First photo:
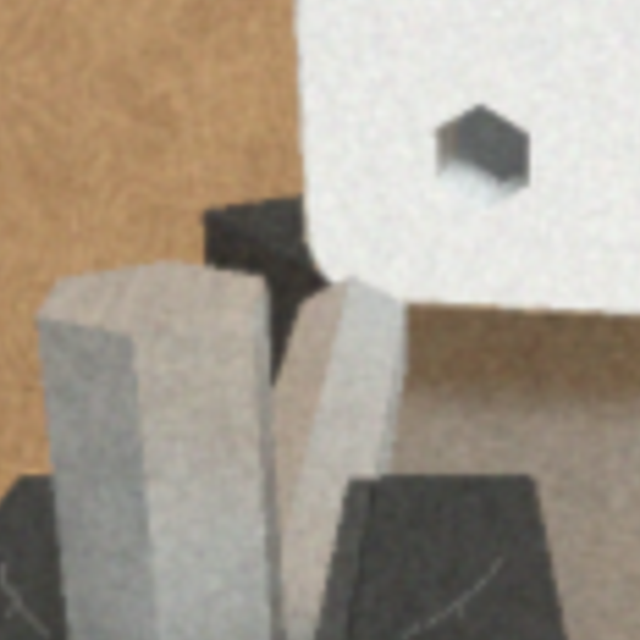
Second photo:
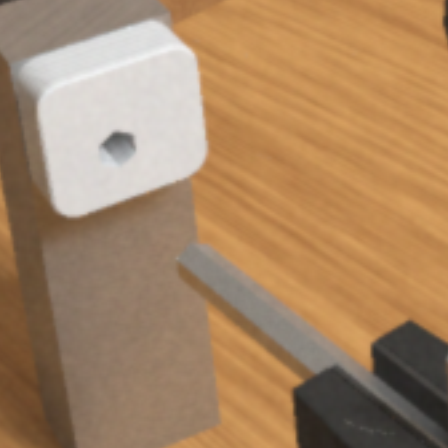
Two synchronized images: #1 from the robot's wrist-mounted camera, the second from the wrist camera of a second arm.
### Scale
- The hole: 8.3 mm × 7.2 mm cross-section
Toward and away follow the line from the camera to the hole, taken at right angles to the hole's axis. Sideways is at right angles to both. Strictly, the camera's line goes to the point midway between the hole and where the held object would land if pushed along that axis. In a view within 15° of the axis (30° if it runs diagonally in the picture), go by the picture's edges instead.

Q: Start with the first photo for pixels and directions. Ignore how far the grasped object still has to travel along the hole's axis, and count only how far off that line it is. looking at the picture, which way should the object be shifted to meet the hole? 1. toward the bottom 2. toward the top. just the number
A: 2
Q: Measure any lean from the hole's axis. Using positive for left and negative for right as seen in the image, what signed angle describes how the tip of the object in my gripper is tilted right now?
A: 9°
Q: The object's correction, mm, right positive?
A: 1 mm
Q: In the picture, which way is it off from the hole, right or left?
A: left
